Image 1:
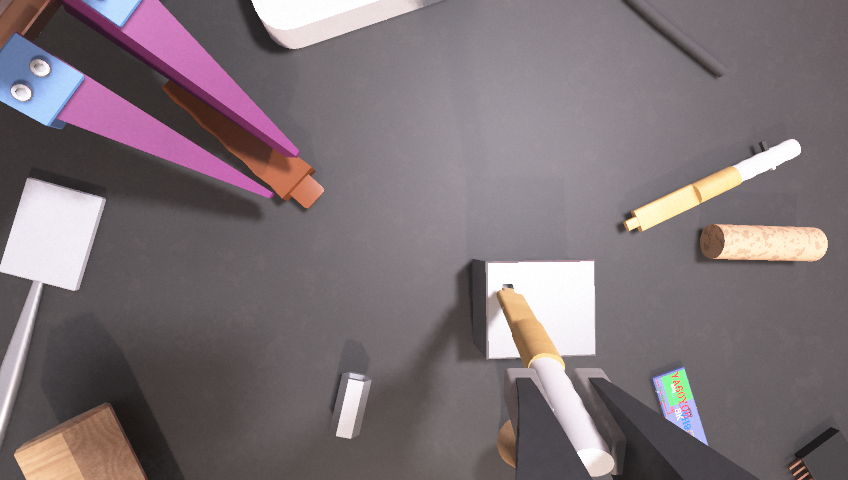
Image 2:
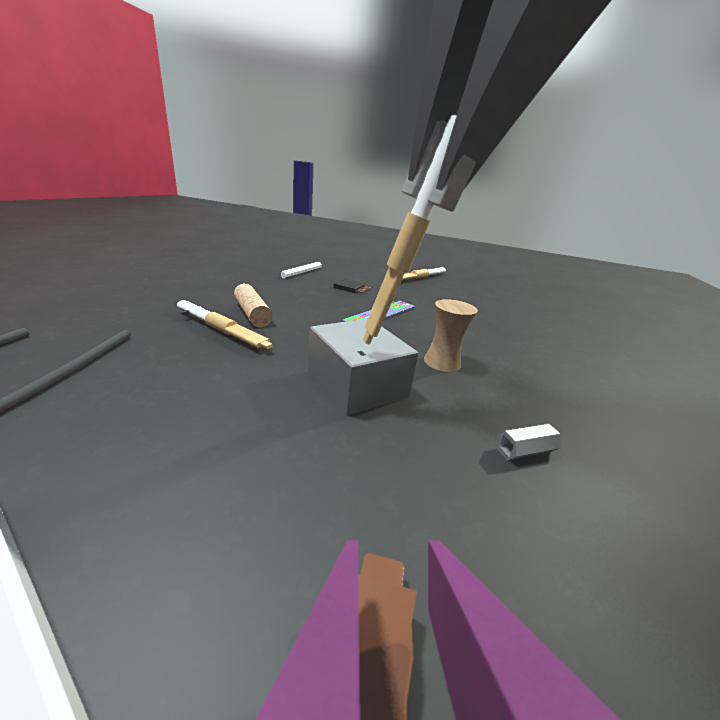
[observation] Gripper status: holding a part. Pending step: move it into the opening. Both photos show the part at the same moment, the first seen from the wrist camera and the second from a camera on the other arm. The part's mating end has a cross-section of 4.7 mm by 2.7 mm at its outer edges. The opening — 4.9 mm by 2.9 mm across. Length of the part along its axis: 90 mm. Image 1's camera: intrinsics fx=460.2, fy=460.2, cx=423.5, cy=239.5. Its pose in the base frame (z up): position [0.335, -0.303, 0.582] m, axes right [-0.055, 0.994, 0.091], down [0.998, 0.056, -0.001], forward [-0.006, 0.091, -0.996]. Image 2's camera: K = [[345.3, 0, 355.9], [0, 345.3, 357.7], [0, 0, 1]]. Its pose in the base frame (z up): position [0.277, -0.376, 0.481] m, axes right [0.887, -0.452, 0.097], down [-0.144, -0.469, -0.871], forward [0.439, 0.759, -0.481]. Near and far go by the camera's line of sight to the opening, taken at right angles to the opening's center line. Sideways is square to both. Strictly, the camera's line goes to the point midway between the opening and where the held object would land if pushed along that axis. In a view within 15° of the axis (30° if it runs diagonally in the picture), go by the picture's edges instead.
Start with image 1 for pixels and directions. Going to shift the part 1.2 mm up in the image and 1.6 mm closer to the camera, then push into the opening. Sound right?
Not yet. That move goes the wrong way. Swing the part's back end 15 degrees up in the image, pivoting on its tip. Turn it 12 degrees counterclockwise, as seen from its back end. Move the part 1.2 mm up in the image and 1.6 mm farther from the camera. Then guide it straight in.
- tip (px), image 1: (507, 291)
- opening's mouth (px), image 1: (507, 287)
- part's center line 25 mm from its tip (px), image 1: (521, 318)
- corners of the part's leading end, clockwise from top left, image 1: (502, 286), (514, 288), (512, 295), (500, 293)
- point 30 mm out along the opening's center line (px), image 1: (532, 296)
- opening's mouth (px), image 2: (361, 353)
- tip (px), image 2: (366, 341)
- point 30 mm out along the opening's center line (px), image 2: (368, 291)
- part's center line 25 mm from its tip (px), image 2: (387, 291)
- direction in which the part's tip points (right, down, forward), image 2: [-0.35, 0.84, 0.41]
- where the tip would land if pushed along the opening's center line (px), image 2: (364, 354)
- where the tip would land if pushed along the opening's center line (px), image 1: (502, 289)

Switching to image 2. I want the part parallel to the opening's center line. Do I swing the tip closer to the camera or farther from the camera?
farther

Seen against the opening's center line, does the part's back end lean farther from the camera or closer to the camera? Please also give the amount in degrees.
4 degrees farther
